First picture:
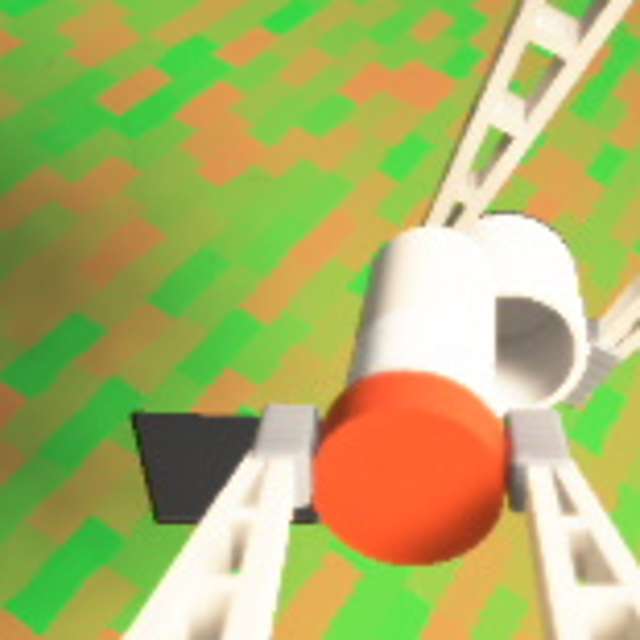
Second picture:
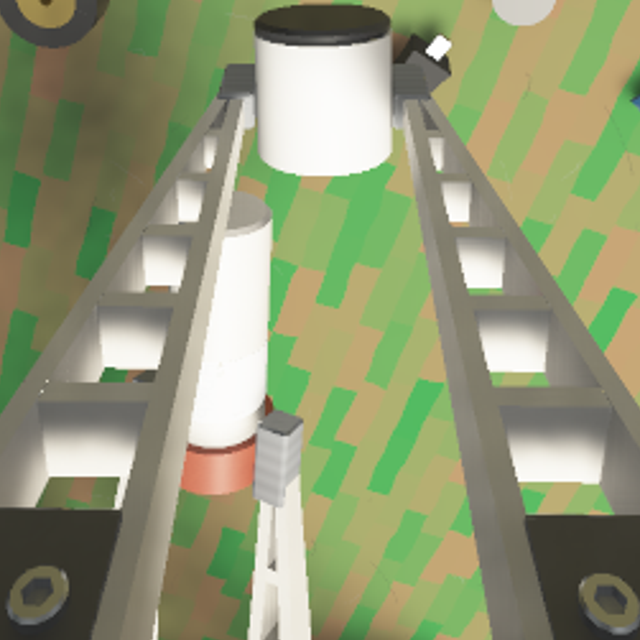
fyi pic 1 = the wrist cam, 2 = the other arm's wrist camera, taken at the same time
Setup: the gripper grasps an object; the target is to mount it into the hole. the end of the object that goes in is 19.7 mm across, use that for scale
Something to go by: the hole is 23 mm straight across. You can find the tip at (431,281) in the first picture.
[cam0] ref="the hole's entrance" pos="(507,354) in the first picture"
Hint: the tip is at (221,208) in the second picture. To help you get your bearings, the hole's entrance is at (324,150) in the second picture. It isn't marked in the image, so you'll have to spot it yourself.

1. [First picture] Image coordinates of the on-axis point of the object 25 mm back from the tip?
(421,365)
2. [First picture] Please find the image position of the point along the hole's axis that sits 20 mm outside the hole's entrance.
(513,424)
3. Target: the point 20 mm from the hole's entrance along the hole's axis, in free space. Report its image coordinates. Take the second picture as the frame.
(326,241)
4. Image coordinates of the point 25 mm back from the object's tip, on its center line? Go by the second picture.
(218,325)
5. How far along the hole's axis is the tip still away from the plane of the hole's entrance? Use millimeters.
8 mm
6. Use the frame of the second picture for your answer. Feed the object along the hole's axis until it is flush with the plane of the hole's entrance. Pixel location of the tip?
(219,171)
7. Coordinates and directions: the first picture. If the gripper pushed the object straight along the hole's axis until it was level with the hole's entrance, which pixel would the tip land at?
(431,258)
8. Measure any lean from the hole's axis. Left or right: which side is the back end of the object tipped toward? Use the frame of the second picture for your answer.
Left
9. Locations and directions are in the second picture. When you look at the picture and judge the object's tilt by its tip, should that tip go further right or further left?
The tip should go further left.
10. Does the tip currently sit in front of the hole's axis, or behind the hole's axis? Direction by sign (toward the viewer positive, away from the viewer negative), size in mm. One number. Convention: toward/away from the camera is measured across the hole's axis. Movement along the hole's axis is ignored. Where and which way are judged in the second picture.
8
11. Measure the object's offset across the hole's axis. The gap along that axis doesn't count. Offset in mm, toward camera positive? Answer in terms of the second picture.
8 mm
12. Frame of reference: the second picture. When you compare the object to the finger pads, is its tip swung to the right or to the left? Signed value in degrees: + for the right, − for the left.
3
